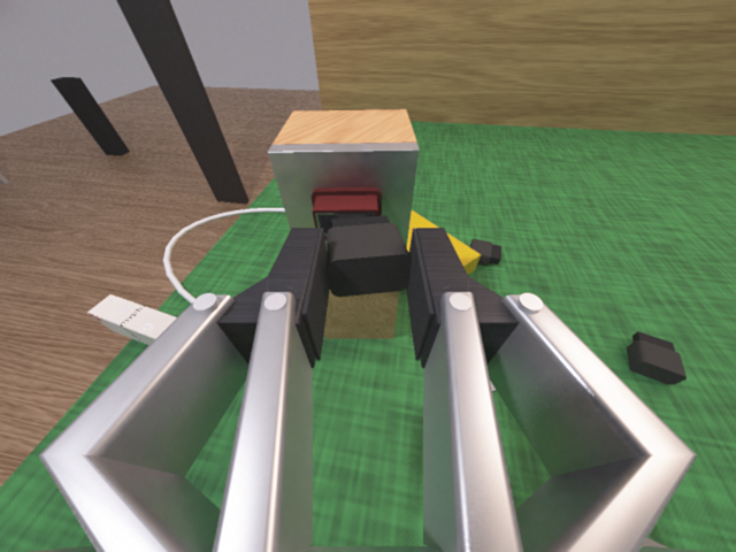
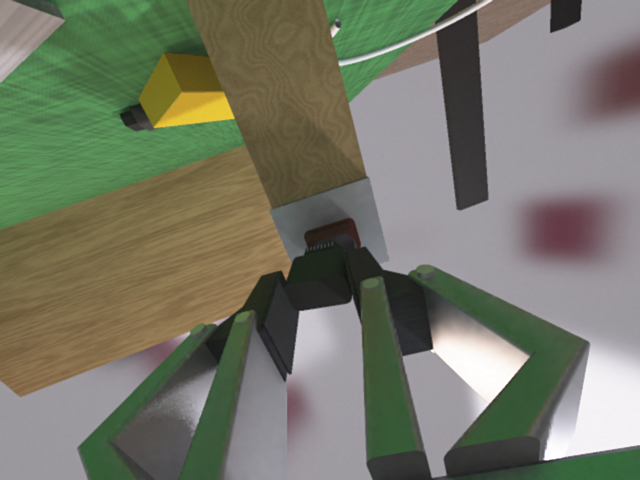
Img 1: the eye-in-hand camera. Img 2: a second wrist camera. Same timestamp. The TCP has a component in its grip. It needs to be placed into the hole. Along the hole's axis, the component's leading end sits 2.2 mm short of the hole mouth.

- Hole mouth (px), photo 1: [346, 225]
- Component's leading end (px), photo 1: [360, 229]
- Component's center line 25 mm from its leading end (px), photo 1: [368, 267]
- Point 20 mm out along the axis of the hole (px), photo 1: [343, 259]
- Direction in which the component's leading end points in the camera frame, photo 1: [-0.13, -0.64, 0.76]
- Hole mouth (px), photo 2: [333, 248]
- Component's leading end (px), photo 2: [323, 253]
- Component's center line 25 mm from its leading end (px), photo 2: [318, 286]
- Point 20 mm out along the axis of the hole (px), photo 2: [336, 266]
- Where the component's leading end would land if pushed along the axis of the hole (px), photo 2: [323, 251]
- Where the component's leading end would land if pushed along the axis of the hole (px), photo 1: [360, 225]
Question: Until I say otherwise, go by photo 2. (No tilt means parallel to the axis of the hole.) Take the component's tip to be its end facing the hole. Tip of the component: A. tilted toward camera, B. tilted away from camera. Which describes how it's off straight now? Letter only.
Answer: A
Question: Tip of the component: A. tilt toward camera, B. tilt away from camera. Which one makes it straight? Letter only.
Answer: B
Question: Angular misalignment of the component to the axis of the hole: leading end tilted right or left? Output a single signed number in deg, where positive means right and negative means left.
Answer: +6
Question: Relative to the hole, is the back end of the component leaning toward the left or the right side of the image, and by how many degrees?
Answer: Toward the left side, 6 degrees
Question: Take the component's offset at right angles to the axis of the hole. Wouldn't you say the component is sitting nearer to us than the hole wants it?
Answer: No
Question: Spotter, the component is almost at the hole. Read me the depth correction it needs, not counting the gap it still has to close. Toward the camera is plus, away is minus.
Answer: +1.3 mm
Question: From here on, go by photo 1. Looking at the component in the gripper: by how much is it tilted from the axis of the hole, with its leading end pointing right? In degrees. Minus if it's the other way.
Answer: -7
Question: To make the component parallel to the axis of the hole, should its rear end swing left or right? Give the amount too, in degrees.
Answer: Left, 7°
